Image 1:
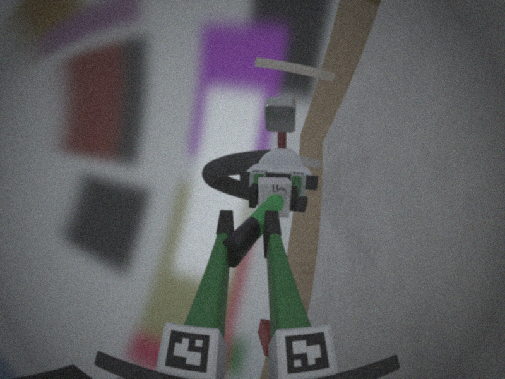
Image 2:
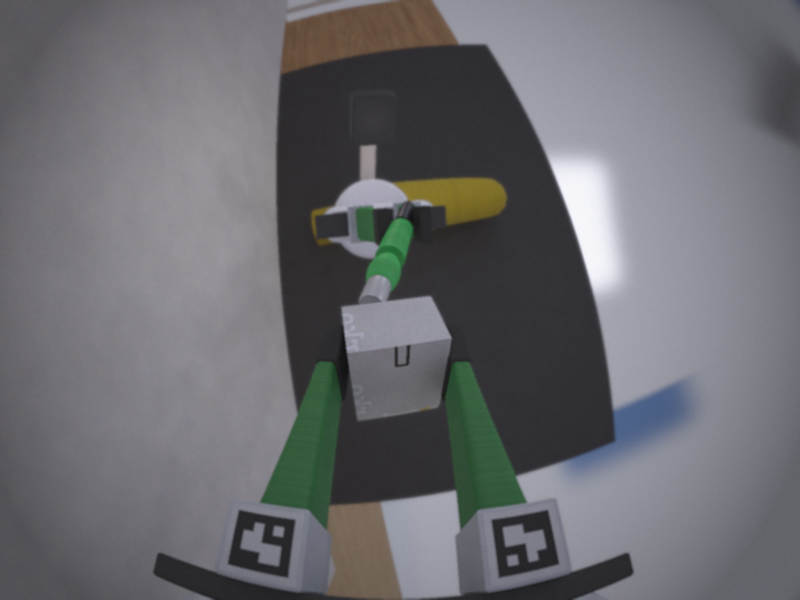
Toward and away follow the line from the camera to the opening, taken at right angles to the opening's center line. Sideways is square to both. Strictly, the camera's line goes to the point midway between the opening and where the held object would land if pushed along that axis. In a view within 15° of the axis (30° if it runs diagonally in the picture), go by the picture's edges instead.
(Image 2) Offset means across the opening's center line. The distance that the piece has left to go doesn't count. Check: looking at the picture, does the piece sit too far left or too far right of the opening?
Too far right

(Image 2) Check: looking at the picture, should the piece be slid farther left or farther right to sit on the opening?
Farther left

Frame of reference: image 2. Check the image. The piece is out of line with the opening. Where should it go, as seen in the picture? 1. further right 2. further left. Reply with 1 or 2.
2

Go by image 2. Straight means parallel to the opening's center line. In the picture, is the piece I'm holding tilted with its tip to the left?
Yes

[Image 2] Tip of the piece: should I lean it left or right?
Right.

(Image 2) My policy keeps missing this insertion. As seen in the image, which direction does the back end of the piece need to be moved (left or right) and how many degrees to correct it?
Left, 22 degrees
